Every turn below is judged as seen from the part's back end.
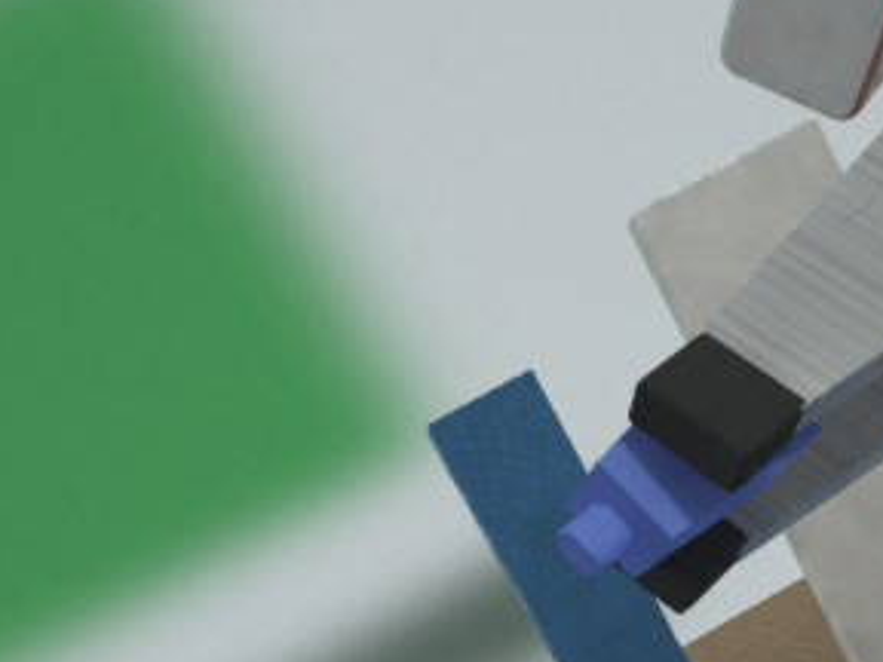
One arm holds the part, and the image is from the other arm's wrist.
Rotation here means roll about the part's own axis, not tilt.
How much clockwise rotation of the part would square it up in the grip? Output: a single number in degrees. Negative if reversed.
+15
